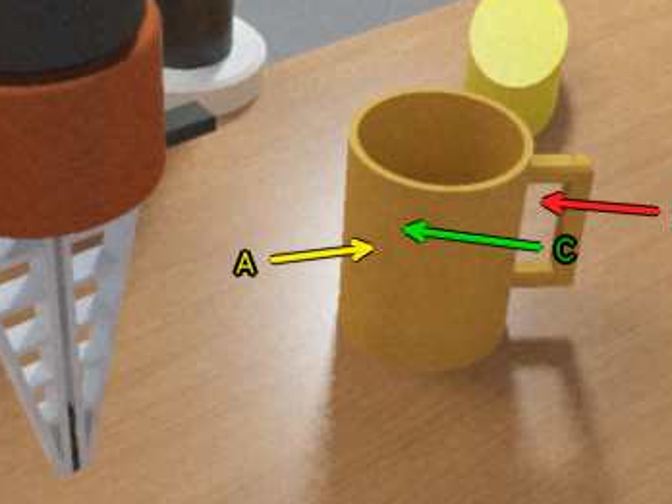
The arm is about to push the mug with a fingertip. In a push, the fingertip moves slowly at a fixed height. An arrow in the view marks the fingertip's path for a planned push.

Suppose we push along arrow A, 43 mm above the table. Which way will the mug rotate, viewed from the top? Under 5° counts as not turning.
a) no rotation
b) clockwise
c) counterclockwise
a
